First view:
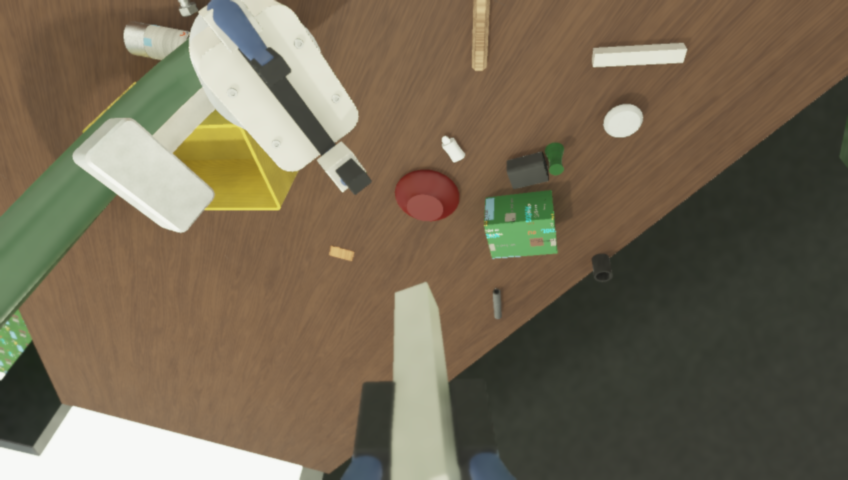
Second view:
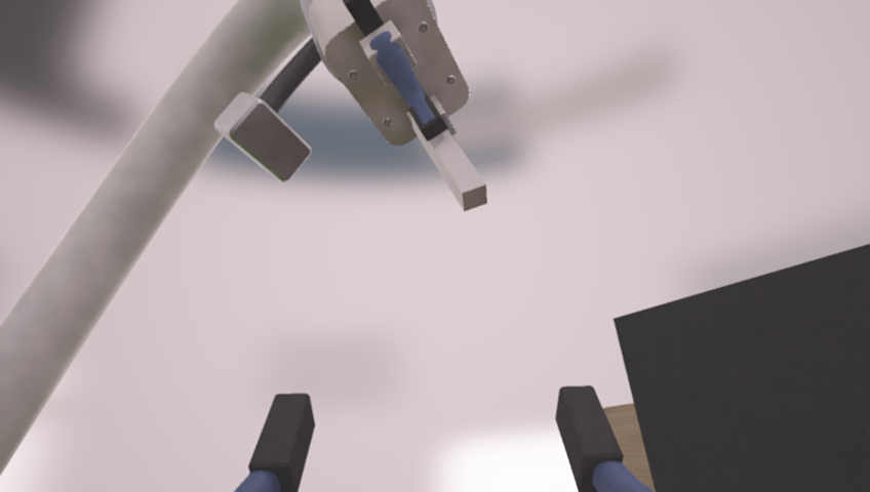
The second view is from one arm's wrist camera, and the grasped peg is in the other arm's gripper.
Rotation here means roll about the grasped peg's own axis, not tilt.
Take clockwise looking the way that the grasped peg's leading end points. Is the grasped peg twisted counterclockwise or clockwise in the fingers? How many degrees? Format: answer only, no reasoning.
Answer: Counterclockwise, 20°
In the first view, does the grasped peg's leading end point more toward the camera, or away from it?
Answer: Away
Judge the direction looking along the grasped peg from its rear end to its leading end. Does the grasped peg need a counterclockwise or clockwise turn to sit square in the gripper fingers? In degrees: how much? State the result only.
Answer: Clockwise, 20°
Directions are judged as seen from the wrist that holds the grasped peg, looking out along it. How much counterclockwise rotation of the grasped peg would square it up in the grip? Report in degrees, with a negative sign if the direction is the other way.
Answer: -20
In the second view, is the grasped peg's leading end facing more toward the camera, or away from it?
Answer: Toward
